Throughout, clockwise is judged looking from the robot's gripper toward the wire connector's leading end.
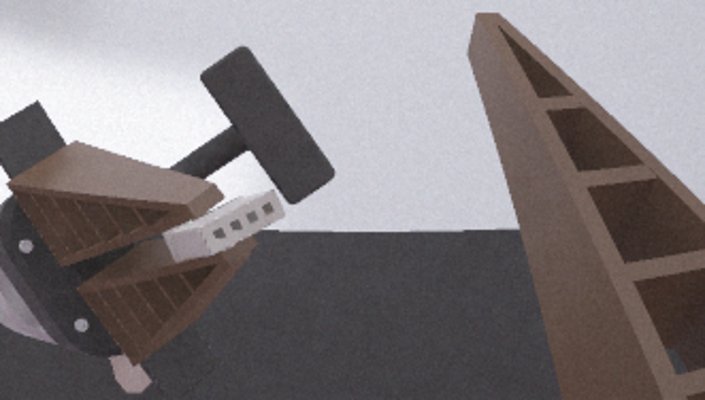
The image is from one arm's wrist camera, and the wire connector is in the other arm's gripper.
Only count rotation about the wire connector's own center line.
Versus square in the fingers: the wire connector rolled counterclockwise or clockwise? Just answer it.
Counterclockwise

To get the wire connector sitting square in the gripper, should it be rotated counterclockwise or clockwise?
Clockwise

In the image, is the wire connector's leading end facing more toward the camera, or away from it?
Toward
